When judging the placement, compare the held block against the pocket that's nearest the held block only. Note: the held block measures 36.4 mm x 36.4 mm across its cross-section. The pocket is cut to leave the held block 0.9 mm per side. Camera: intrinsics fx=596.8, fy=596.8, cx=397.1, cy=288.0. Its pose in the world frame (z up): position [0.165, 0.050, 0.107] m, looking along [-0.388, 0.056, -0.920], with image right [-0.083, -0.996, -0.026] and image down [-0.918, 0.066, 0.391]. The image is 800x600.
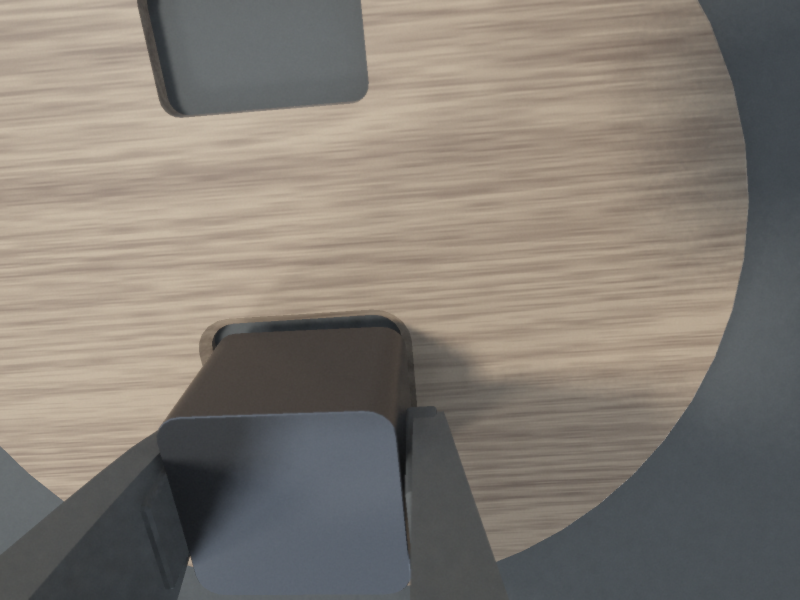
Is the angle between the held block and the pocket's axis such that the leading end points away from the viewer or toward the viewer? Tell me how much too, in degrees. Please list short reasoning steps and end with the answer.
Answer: Leading end at (320, 411)
20 mm back along its center line: (298, 480)
If it were straight, that would be at (302, 480)
The difference has a component of 1.0 px away from the viewer
At about 4.7 px/mm, that's 1.0 / 4.7 = 0.2 mm
Its back end leans asin(0.2 / 20) = 1° that way, so its leading end points toward the viewer
=> 1° toward

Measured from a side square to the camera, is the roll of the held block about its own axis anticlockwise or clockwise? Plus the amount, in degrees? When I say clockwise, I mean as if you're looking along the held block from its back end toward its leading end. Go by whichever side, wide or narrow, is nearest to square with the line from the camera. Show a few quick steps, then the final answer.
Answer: Across its leading end, its midline runs from (231, 414) to (411, 408)
Square to the camera, that would run from (231, 385) to (407, 437)
So it's rolled about 22° anticlockwise
=> 22° anticlockwise

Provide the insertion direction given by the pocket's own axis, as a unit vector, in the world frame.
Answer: [0.00, 0.00, -1.00]

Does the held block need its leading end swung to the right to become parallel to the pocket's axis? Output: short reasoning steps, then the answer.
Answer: Leading end at (320, 411)
20 mm back along its center line: (298, 480)
If it were straight, that would be at (302, 480)
The difference has a component of 4.3 px to the left
At about 5.98 px/mm, that's 4.3 / 5.98 = 0.7 mm
Its back end leans asin(0.7 / 20) = 2° that way, so its leading end points to the right
=> No

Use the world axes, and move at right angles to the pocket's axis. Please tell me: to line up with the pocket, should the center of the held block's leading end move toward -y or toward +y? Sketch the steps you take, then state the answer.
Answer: Move to the right ≈ -1.4 mm, along [-0.34, -0.94, 0.00]
Move away from the viewer ≈ 1.8 mm, along [-0.94, 0.34, 0.00]
y: -1.4 × -0.94 + 1.8 × 0.34 = 1.9 mm
=> +y

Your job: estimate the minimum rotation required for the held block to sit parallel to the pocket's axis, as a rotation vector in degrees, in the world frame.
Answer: [2, 0, 0]

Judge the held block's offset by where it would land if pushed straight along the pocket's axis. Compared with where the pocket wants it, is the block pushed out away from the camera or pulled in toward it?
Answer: Pulled in

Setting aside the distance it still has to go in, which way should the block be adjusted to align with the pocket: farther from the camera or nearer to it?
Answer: Farther

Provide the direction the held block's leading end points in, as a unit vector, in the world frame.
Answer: [0.00, -0.04, -1.00]

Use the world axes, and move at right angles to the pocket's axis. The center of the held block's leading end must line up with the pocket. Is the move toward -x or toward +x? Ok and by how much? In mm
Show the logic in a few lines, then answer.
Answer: Move to the right ≈ -1.4 mm, along [-0.34, -0.94, 0.00]
Move away from the viewer ≈ 1.8 mm, along [-0.94, 0.34, 0.00]
x: -1.4 × -0.34 + 1.8 × -0.94 = -1.2 mm
=> 1.2 mm -x

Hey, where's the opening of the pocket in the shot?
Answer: (314, 406)

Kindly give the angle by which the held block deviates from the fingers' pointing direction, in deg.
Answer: 3

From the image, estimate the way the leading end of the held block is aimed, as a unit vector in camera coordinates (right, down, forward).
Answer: [0.06, -0.39, 0.92]

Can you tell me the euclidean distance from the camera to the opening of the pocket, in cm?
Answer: 12.6 cm

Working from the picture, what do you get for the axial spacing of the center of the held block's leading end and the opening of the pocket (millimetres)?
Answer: 3.5

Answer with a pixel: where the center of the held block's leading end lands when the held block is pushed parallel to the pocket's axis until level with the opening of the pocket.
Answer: (322, 401)
